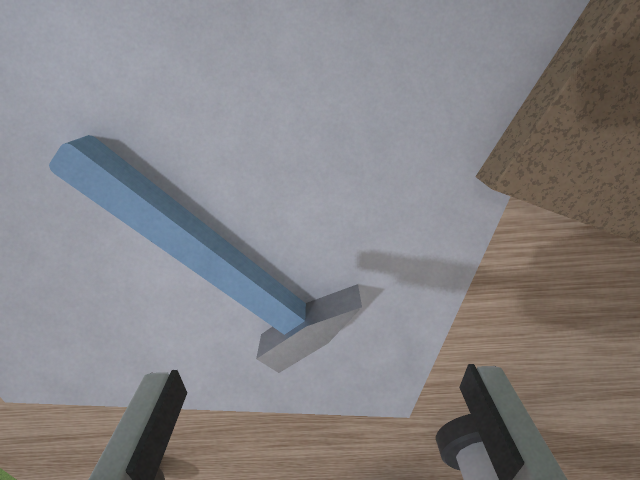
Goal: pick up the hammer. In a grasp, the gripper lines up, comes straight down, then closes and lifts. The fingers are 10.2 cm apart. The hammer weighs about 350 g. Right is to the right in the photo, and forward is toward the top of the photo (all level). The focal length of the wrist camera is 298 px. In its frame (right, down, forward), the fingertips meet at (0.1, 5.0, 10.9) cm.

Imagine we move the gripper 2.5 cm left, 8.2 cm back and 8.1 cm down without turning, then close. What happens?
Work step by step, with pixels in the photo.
Open fingertips: (217, 346) and (355, 344)
Their height above the table: 2.1 cm
Way in: clear.
The fingers overlap it by 0.3 cm from their tips.
Width at the pads: 5.0 cm
Once gripped, the pads press on it head-on.
Weight: about 350 g
Center of mass: (293, 324), 1.2 cm horizontally from the middle of where it's gripped
The pads can hold that.
Answer: It's held firmly, and lifts cleanly.
